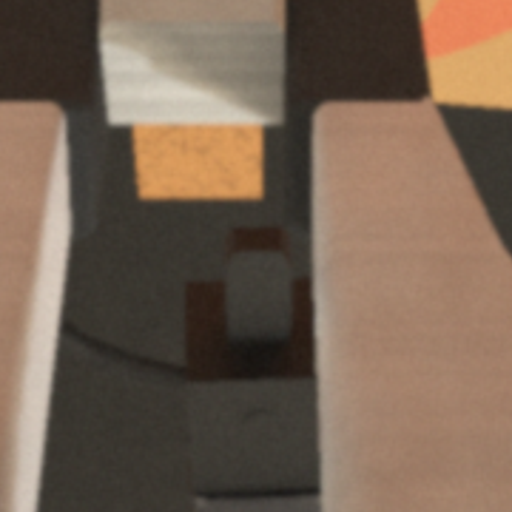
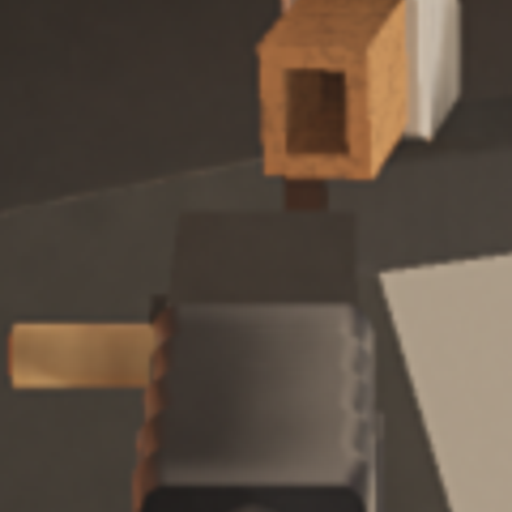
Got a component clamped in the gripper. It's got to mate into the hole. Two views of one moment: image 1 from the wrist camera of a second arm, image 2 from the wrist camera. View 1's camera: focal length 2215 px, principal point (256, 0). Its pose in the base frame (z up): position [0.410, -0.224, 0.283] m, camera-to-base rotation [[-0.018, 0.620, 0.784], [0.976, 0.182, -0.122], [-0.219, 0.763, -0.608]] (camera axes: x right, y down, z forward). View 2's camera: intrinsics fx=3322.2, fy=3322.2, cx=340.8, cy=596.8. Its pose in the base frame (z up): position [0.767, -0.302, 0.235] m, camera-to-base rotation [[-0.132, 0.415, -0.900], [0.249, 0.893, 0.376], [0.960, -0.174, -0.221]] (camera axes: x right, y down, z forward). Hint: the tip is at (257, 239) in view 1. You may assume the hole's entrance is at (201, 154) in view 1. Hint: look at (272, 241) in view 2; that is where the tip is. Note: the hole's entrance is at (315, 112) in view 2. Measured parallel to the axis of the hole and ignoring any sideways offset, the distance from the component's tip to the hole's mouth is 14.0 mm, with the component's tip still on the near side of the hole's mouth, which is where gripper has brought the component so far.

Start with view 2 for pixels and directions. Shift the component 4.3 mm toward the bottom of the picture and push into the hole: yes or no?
No. That move goes the wrong way. Swing the component's tail end 12.1° to the left, pivoting on its tip. Twist it 2.1° anticlockwise, as seen from its tail end. Shift the component 4.3 mm toward the top of the picture. Then guide it straight in.
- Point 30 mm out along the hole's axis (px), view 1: (208, 324)
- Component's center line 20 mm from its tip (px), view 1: (259, 385)
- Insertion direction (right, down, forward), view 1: [0.00, -0.56, -0.83]
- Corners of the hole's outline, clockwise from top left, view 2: (281, 68), (346, 69), (349, 156), (285, 154)
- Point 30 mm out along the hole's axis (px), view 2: (207, 262)
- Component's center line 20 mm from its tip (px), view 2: (266, 356)
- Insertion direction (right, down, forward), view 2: [0.21, -0.43, 0.88]
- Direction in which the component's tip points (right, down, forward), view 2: [0.00, -0.44, 0.90]
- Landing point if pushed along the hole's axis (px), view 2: (318, 173)
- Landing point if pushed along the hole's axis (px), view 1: (257, 154)
